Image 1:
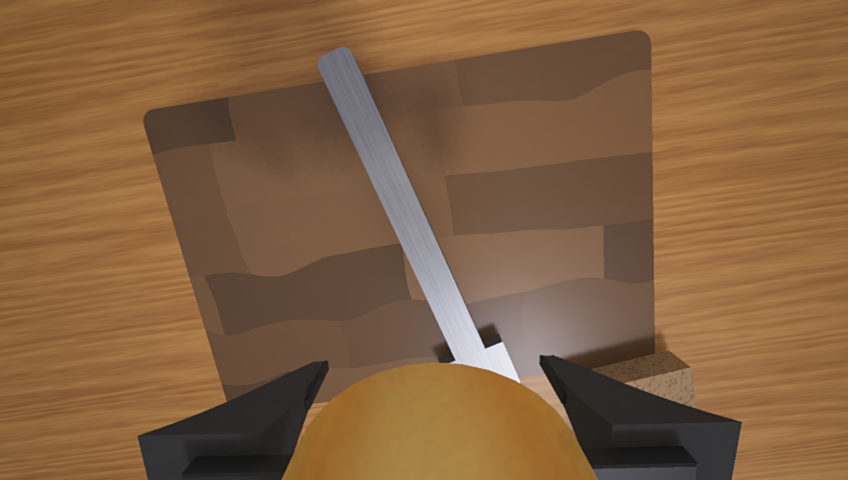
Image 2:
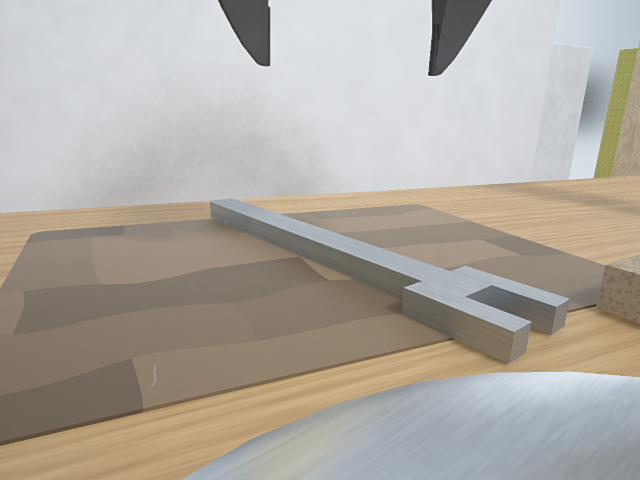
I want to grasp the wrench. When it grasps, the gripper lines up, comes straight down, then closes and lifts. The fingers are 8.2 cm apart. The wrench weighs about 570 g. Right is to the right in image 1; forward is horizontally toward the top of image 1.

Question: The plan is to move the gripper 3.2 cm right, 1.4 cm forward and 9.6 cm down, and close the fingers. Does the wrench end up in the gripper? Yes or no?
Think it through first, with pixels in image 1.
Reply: Open fingertips: (417, 264) and (543, 260)
Their height above the table: 0.5 cm
Way in: a finger hits the wrench at (416, 264).
Answer: No

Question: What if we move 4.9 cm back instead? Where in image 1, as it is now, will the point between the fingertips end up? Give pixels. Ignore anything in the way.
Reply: (432, 468)

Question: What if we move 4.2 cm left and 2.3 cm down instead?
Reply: (339, 333)

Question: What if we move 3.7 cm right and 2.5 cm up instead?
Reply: (550, 406)
